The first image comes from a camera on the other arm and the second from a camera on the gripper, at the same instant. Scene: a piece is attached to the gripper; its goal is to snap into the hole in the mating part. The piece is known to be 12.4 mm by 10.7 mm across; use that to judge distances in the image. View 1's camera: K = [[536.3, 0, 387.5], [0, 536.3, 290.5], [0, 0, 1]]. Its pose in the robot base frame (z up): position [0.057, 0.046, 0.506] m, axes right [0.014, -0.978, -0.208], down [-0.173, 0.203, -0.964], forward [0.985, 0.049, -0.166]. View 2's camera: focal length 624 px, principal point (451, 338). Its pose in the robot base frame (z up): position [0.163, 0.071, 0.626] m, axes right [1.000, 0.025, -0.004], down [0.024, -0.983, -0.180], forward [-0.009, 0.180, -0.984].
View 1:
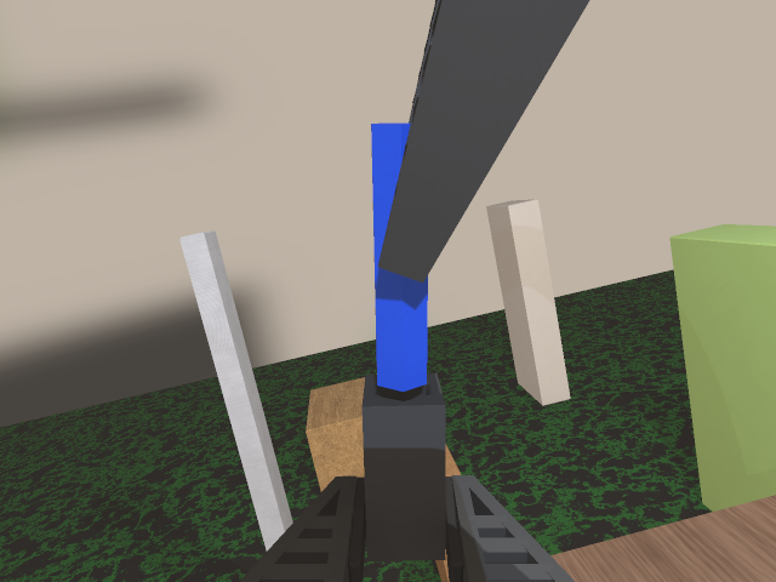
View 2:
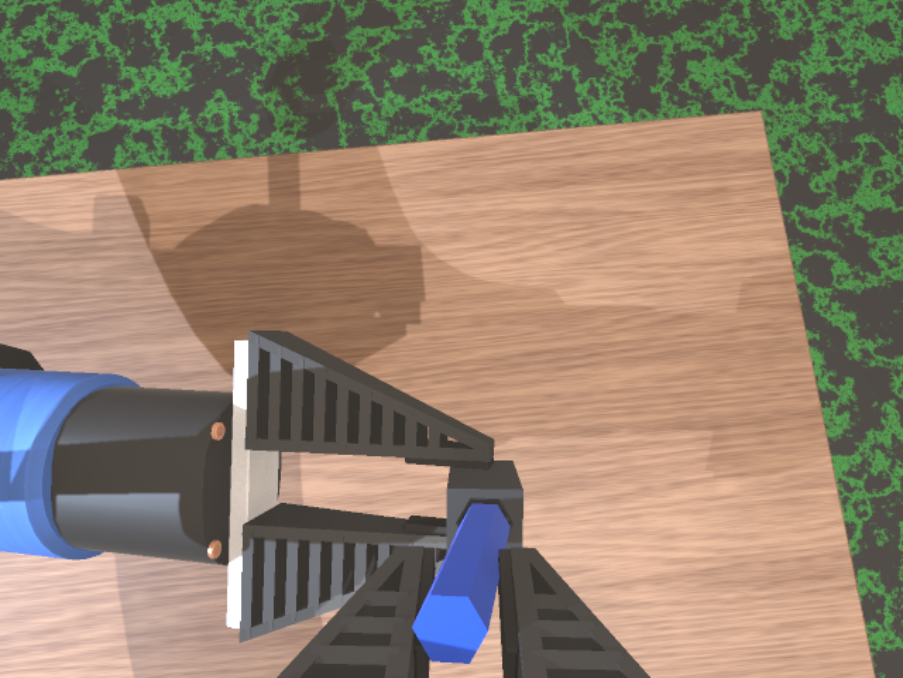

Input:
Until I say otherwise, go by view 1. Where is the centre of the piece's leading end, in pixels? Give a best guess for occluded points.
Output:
(401, 378)
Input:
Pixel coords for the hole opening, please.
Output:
(402, 388)
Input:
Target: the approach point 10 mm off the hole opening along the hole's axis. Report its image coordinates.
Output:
(401, 345)
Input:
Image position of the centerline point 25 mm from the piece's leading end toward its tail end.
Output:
(400, 269)
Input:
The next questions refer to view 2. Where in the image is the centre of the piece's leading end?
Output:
(484, 525)
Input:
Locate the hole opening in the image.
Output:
(484, 523)
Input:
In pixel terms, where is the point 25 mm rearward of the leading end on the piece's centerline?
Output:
(472, 563)
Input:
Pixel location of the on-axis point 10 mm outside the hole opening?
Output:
(485, 536)
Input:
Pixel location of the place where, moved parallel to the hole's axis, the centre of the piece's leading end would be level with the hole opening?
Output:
(484, 522)
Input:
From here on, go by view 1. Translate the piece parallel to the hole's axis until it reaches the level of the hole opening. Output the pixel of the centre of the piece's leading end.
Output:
(401, 388)
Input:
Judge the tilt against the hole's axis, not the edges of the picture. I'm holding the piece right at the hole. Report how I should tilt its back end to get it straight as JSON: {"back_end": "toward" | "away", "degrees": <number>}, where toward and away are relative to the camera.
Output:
{"back_end": "away", "degrees": 8}
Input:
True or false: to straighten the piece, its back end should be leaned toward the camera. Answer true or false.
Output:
false
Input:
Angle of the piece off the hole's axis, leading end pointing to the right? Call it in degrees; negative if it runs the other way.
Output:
-1
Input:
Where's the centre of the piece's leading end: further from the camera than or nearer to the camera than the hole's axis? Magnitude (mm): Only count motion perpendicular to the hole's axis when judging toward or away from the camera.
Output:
0.0 mm
